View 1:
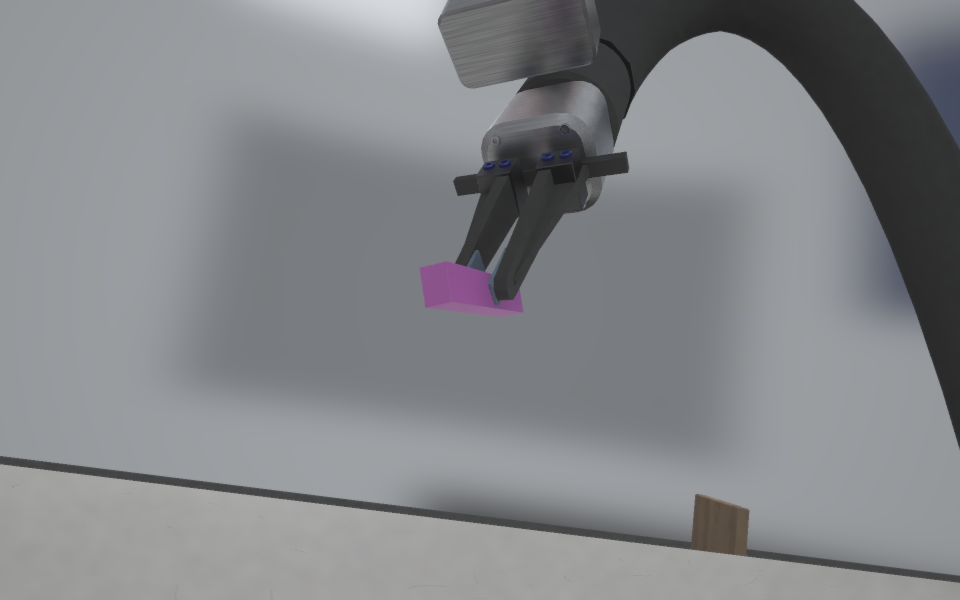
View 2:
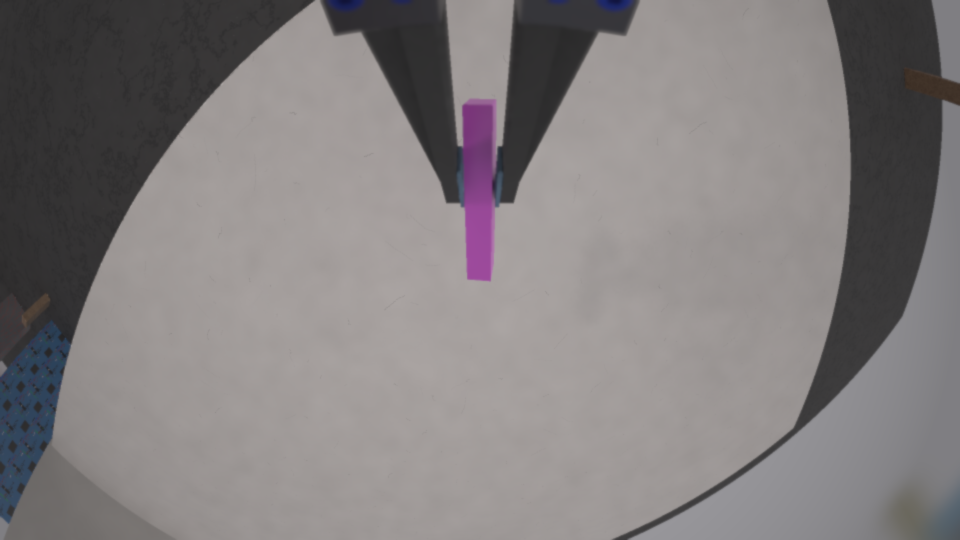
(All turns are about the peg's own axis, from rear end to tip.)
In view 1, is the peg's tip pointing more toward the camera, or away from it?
Toward
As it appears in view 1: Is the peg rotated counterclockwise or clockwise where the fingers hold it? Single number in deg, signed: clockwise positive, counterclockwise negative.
-8
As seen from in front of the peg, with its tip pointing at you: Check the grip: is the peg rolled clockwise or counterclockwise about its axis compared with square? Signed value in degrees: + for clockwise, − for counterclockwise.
-8
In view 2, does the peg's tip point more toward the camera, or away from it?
Away
